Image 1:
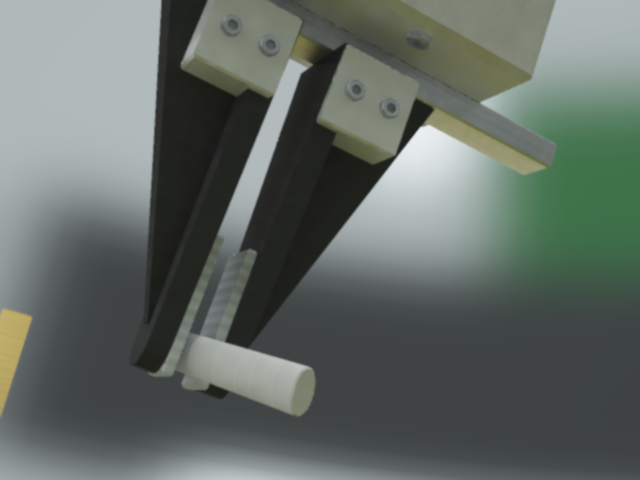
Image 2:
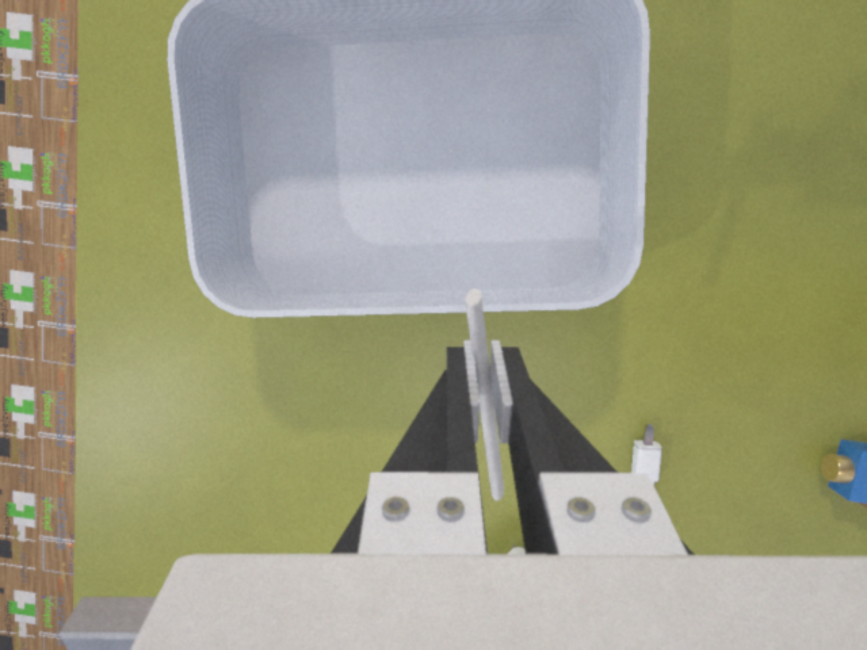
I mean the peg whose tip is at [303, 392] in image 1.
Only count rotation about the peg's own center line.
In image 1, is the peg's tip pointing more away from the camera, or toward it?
Toward

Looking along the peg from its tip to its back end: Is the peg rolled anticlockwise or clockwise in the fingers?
Anticlockwise

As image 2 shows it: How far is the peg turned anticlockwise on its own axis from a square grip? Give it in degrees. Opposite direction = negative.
-8

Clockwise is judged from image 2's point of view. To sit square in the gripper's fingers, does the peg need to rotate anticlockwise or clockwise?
Anticlockwise
